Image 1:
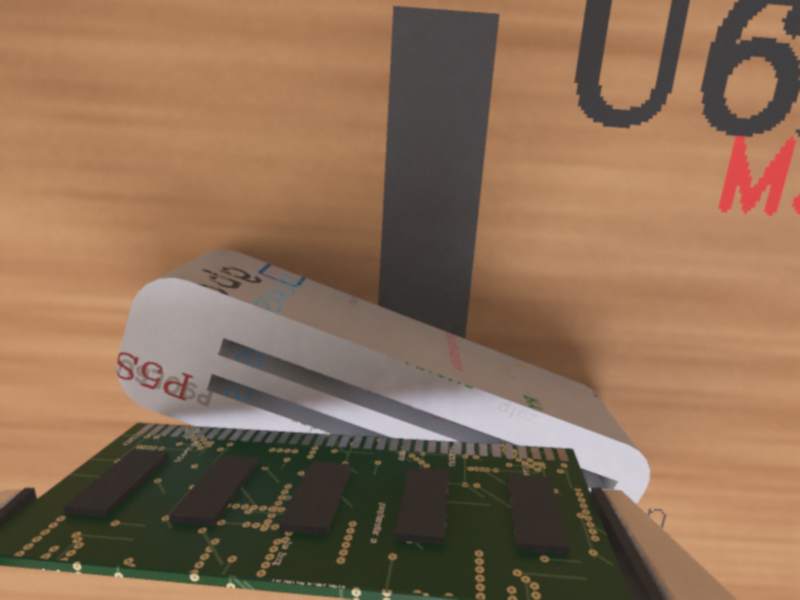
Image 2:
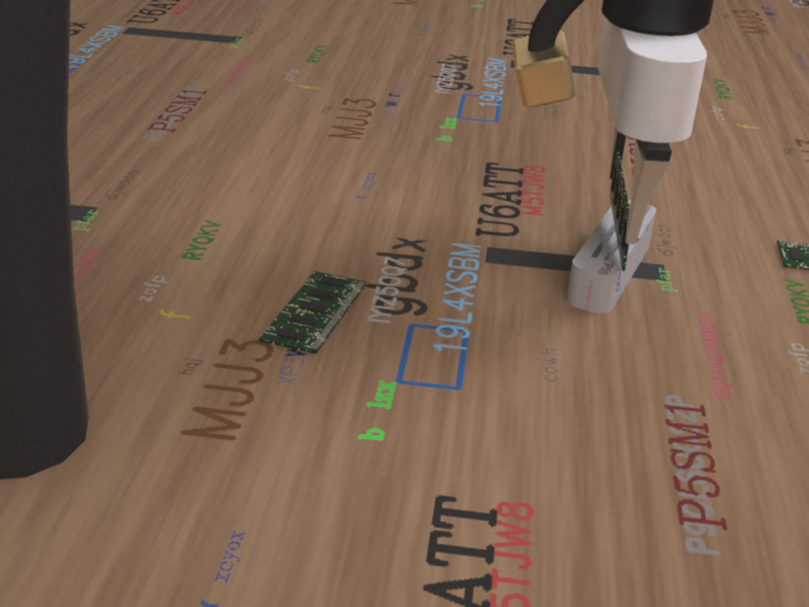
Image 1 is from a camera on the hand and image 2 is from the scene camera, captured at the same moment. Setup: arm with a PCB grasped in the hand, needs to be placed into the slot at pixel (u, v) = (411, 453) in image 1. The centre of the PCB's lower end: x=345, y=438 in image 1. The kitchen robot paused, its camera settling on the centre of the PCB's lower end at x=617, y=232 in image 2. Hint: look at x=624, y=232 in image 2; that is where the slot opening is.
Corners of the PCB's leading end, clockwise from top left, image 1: x=146, y=422, x=563, y=447, x=562, y=456, x=147, y=430
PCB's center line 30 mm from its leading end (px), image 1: x=281, y=580
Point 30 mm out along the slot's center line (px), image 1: x=412, y=595
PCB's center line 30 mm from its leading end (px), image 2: x=623, y=185
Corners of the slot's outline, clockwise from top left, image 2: x=638, y=206, x=644, y=207, x=609, y=261, x=603, y=259
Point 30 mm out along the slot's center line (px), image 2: x=633, y=184
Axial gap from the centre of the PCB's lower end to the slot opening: 5.4 mm
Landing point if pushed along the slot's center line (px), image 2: x=615, y=240
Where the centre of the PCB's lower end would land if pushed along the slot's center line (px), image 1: x=349, y=421
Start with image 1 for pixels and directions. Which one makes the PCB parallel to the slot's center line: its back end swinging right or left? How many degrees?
Right, 7°
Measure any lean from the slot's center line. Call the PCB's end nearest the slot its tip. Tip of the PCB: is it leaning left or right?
Right.
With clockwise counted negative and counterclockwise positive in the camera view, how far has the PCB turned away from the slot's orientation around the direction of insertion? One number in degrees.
+22°
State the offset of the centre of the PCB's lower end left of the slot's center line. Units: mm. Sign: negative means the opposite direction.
+11.4
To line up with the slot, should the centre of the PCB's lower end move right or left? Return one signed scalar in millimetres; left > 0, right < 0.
-11.4
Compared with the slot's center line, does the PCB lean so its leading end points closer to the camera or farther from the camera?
Farther
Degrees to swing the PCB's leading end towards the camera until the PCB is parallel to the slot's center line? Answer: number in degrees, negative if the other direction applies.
+2
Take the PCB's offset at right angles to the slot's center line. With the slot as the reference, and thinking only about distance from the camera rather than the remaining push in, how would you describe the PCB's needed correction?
Further from the camera
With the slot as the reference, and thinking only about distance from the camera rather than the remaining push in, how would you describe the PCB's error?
Closer to the camera than the target
